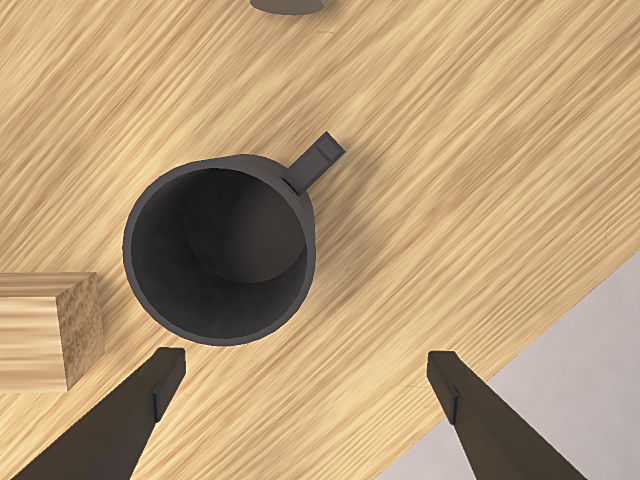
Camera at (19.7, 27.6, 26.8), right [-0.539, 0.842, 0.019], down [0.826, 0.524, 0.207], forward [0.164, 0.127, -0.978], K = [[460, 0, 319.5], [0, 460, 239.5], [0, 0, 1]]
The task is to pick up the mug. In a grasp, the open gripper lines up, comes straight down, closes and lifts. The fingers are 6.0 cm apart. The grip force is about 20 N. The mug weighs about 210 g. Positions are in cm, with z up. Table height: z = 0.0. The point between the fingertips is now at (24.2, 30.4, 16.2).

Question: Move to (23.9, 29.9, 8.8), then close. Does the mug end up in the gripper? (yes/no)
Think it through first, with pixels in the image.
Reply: Open fingertips: (229, 262) and (378, 264)
Their height above the table: 8.8 cm
Way in: clear.
Between the pads: nothing. They close 0.4 cm short of it.
Answer: no
